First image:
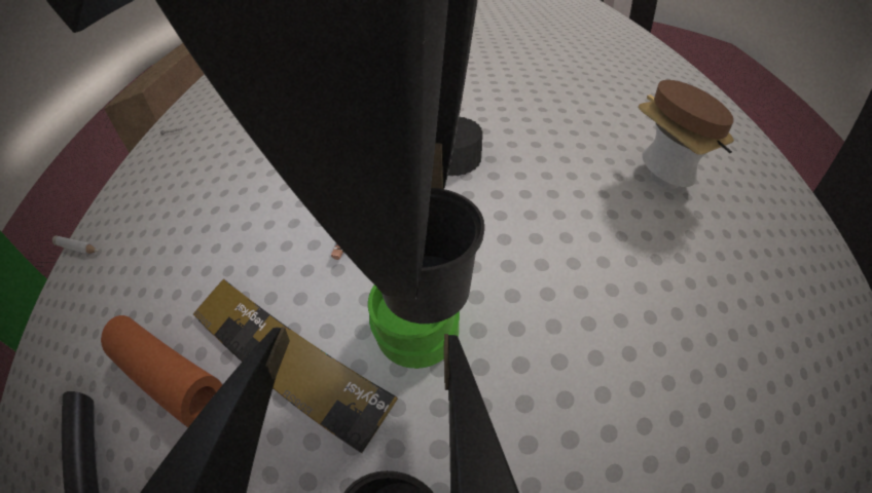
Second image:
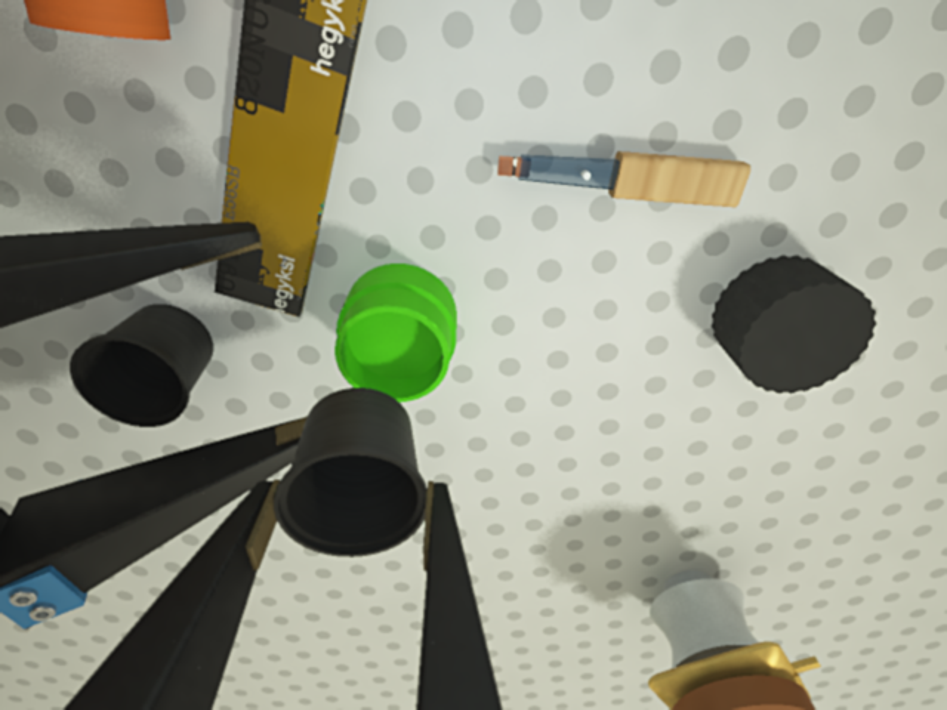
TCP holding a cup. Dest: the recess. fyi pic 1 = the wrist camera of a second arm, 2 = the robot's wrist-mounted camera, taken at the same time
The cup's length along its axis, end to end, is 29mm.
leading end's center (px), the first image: (426,287)
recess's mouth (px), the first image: (410,299)
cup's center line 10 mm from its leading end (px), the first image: (424,267)
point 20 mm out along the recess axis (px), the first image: (404,272)
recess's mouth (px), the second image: (392,357)
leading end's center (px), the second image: (359,430)
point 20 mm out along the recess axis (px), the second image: (383,396)
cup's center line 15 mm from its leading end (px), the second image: (356,467)
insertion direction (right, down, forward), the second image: [0.00, -0.53, 0.85]
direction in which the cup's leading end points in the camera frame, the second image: [-0.12, -0.52, 0.84]
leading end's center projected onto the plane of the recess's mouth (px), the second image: (371,382)
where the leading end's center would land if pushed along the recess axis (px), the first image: (430,318)
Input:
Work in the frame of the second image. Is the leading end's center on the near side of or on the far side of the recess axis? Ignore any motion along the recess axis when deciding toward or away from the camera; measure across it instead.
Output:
far side
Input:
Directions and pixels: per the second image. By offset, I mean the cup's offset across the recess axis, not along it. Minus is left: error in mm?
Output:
-4.5 mm
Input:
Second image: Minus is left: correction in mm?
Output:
4.5 mm
